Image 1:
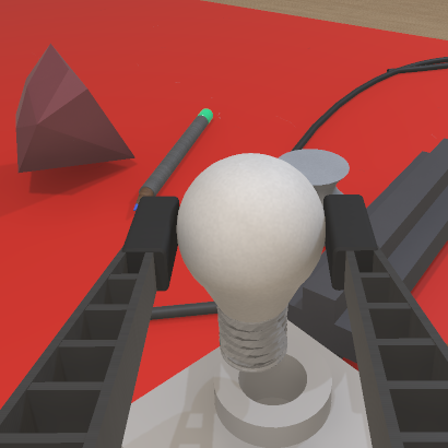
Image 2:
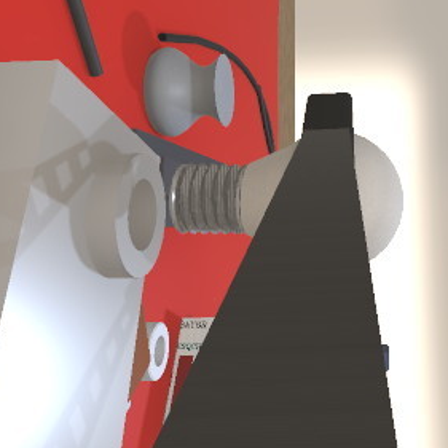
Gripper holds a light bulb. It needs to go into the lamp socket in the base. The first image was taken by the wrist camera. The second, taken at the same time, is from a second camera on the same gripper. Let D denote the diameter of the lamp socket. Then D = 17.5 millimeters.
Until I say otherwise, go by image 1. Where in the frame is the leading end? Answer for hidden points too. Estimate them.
(253, 347)
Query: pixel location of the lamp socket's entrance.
(272, 377)
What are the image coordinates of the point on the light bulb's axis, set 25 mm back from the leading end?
(252, 269)
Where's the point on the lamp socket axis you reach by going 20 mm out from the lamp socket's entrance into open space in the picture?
(272, 316)
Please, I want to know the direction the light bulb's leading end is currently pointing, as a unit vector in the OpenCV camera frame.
[0.01, 0.87, 0.49]
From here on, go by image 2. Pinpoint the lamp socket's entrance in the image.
(143, 214)
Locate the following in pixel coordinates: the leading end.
(181, 197)
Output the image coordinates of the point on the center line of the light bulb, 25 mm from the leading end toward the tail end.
(283, 199)
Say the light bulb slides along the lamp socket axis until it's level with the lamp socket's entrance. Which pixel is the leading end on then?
(138, 198)
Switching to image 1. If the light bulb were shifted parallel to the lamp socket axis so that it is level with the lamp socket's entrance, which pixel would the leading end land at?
(253, 378)
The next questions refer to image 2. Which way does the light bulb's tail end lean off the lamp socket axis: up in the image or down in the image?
Down
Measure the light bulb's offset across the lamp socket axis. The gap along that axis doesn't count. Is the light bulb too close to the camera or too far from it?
Too close
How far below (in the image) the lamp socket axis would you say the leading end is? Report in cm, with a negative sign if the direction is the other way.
-0.38
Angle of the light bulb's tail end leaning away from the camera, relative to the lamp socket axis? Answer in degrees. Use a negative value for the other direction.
-3
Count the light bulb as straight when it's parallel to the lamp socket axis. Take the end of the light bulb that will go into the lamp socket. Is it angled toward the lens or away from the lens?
Away from the lens
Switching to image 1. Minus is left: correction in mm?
4.8 mm
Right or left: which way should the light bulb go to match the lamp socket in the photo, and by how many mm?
Right, 4.8 mm
